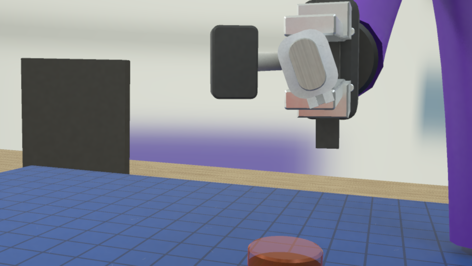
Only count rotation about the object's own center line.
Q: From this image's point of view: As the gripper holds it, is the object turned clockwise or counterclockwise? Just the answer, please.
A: Counterclockwise
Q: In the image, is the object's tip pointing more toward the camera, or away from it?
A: Toward
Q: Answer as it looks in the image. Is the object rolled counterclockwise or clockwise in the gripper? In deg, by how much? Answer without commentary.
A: Counterclockwise, 19°
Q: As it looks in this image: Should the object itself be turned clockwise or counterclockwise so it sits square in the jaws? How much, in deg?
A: Clockwise, 19°
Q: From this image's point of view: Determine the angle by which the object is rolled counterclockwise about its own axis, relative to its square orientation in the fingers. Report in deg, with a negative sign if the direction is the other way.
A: 19
